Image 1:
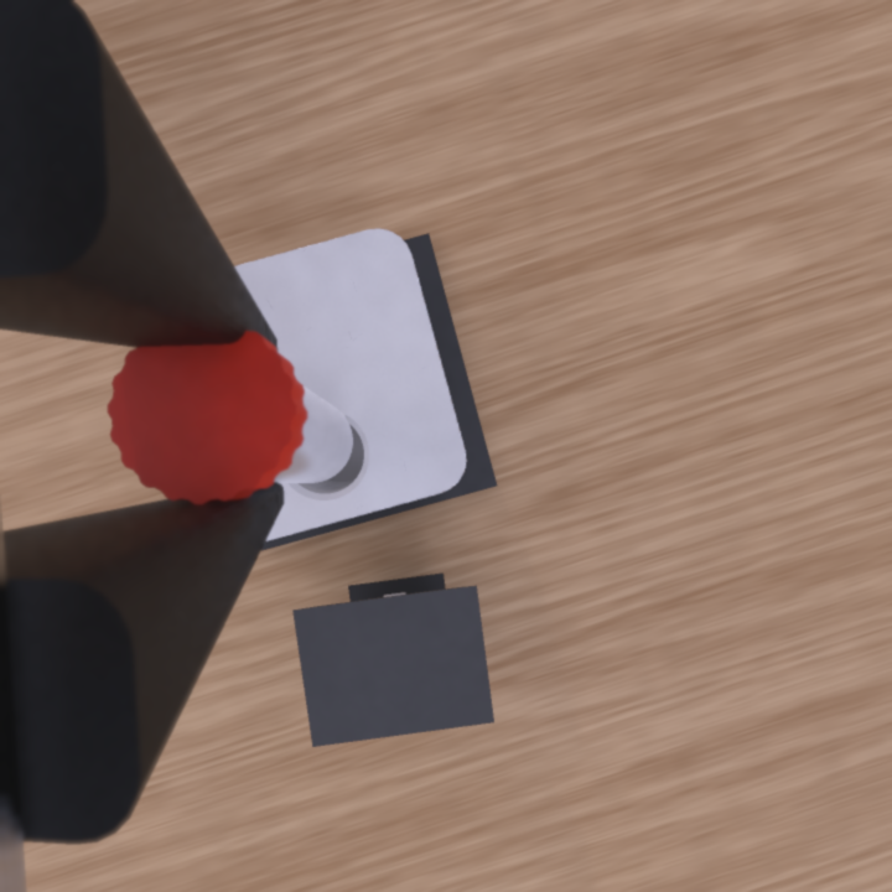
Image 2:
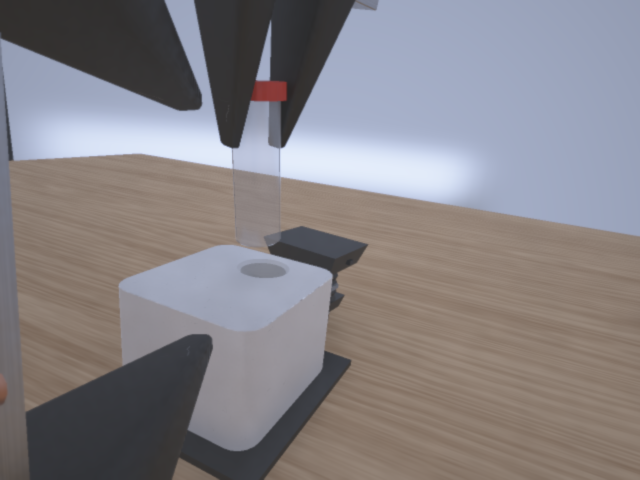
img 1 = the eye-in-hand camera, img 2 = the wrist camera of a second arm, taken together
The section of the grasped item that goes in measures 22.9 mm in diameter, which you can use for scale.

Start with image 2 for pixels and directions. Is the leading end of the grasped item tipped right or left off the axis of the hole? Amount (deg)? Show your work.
Leading end at (258, 239)
50 mm back along its center line: (256, 141)
If it were straight, that would be at (263, 140)
The difference has a component of 7.6 px left
At about 2.13 px/mm, that's 7.6 / 2.13 = 3.6 mm
Its back end leans asin(3.6 / 50) = 4° that way, so its leading end points right
Answer: Right, 4°
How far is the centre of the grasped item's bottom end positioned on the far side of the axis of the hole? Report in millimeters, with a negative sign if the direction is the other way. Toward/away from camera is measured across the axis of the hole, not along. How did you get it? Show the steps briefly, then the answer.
Leading end at (258, 239), hole at (263, 267)
Gap along the axis ≈ 16.8 mm
Pushed straight in, it lands at (256, 269)
Its miss has a component of 2.2 px closer to the camera
Scale that way ≈ 0.69 px/mm
Offset = 2.2 / 0.69 = 3.2 mm
Answer: -3.2
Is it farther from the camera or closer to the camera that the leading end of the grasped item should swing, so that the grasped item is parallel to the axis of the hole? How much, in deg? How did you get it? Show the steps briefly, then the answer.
If it were straight, the grasped item would be seen about 72° from end-on
It's seen about 68° from end-on
Its back end leans 72 - 68 = 4° closer to the camera, so its leading end points farther from the camera
Answer: Closer, 4°
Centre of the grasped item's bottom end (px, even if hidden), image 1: (312, 441)
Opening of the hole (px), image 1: (323, 454)
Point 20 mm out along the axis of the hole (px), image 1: (309, 459)
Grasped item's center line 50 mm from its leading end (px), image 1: (256, 425)
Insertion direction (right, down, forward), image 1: [-0.02, -0.05, 1.00]
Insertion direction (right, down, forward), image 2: [-0.10, 0.95, 0.29]
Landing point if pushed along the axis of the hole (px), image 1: (323, 439)
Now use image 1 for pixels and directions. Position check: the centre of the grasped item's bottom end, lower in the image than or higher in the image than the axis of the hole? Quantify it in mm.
Higher, 4.7 mm
